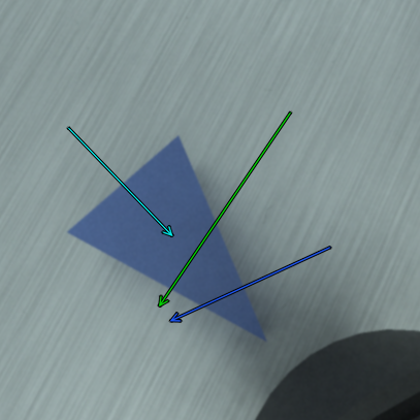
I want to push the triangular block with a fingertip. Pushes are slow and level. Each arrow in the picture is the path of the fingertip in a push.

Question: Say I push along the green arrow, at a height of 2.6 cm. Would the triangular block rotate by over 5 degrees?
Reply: Yes.
